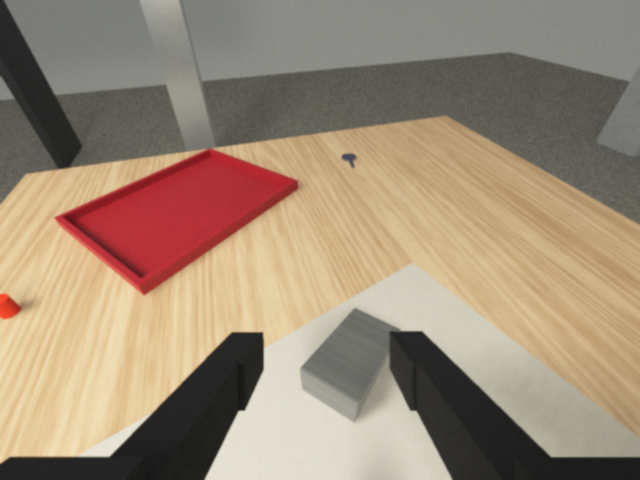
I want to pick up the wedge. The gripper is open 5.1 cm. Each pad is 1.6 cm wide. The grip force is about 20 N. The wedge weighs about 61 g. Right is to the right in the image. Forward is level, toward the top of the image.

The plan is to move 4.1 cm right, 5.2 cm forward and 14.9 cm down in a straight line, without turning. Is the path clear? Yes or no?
No
